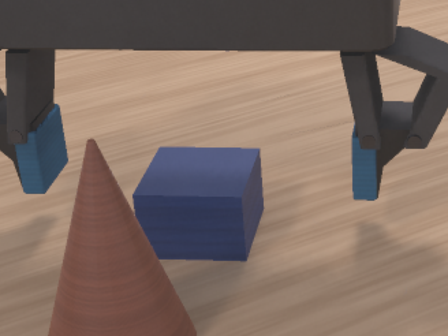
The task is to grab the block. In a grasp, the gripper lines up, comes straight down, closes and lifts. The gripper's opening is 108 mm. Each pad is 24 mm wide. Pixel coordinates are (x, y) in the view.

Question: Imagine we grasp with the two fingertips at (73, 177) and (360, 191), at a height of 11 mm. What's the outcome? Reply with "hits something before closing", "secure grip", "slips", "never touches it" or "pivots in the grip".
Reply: secure grip
